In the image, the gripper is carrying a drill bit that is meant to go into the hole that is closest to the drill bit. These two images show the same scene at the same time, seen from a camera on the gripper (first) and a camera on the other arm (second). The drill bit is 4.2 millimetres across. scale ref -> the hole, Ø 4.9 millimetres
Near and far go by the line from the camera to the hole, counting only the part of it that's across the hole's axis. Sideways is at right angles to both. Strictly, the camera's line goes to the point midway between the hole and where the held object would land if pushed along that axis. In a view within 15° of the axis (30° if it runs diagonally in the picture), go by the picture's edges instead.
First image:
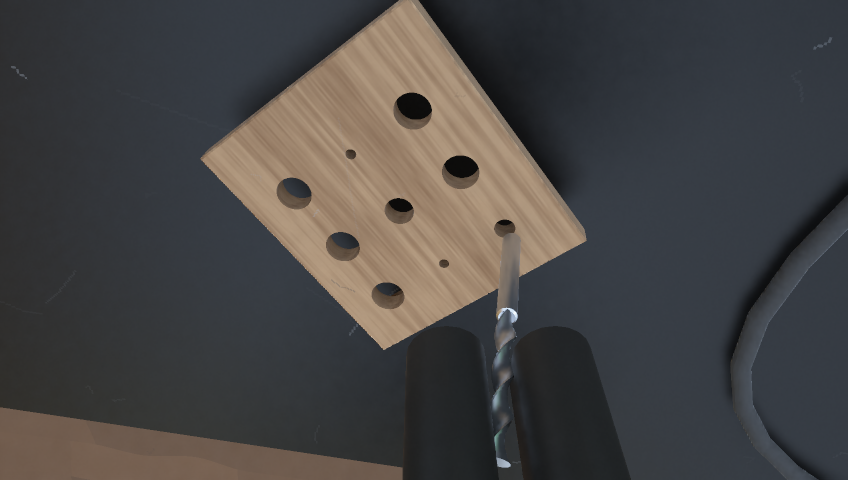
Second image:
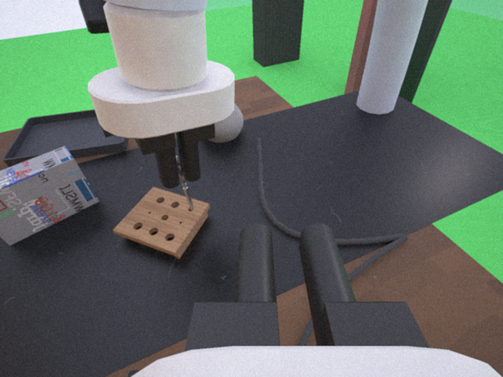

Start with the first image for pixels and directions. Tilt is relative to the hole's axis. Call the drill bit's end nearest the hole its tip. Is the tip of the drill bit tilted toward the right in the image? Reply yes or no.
yes
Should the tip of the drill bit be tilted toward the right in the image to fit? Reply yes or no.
no
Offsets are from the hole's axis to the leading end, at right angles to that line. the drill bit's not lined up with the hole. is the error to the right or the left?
to the right
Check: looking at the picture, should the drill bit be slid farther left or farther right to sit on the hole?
Farther left
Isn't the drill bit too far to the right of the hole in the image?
Yes
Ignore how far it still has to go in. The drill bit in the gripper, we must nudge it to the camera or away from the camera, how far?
To the camera, 1.7 mm.
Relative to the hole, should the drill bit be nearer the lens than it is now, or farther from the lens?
Nearer
